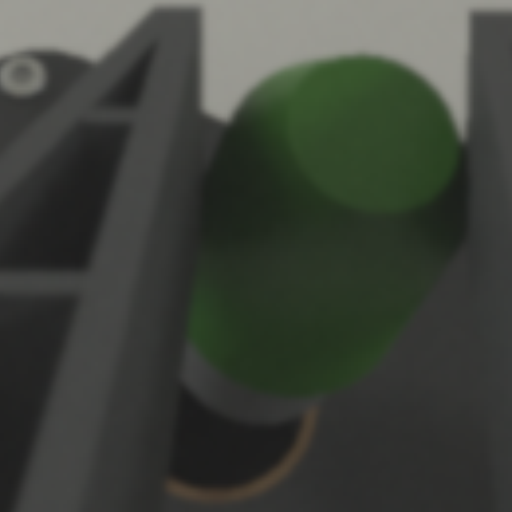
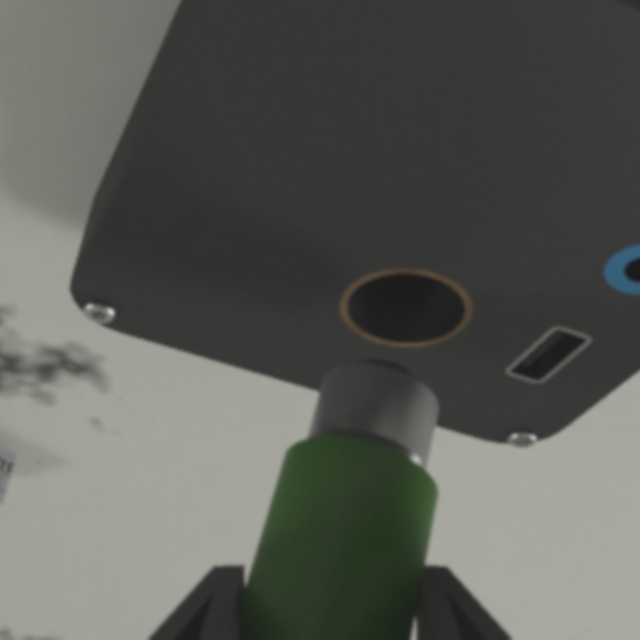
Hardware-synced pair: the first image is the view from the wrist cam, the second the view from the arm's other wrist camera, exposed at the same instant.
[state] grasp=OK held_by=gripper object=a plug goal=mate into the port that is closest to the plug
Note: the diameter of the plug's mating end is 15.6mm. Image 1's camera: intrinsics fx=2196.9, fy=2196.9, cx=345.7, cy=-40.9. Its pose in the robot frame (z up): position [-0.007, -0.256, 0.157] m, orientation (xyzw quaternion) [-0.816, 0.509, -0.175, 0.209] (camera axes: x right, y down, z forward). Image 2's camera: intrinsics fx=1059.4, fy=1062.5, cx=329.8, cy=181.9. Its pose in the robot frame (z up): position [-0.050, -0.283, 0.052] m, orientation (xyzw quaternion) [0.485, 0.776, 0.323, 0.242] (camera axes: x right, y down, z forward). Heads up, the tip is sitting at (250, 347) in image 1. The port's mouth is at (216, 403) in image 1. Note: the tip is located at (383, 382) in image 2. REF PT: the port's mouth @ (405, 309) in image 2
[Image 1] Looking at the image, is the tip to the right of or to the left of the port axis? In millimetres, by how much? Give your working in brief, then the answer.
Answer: Tip at (250, 347), port at (216, 403)
Gap along the axis ≈ 11.2 mm
Pushed straight in, it lands at (246, 392)
Its miss has a component of 29.2 px right
Scale that way ≈ 10.93 px/mm
Offset = 29.2 / 10.93 = 2.7 mm
So: Right, 2.7 mm

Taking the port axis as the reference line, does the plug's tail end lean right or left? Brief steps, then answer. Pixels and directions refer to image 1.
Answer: Tip at (250, 347)
30 mm back along its center line: (334, 199)
If it were straight, that would be at (264, 200)
The difference has a component of 69.9 px right
At about 13.15 px/mm, that's 69.9 / 13.15 = 5.3 mm
Its tail end leans asin(5.3 / 30) = 10° that way, so its tip points left
So: Right

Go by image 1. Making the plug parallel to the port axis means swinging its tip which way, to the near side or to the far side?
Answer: Far side

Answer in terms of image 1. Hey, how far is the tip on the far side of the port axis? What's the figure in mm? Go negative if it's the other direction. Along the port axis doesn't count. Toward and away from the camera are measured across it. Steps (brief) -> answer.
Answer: Image 1: tip at (250, 347), port at (216, 403)
Image 2: tip at (383, 382), port at (405, 309)
Let g be the gap along the axis, d the offset away from image 1's camera, and s the offset to the right in image 1
s ≈ 2.7 mm
In image 1 it looks 5.0 mm out along the axis: 0.34 g + 0.94 d - 0.02 s = 5.0
In image 2 it looks 9.7 mm out along the axis: 0.81 g + 0.58 d - 0.05 s = 9.7
Solving: g = 11.2 mm, d = 1.3 mm
So: 1.3
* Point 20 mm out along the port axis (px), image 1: (221, 320)
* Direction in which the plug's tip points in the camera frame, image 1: [-0.25, 0.52, 0.82]
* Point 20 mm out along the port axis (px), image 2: (403, 439)
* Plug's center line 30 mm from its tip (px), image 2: (329, 605)
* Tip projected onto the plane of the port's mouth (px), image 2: (385, 313)
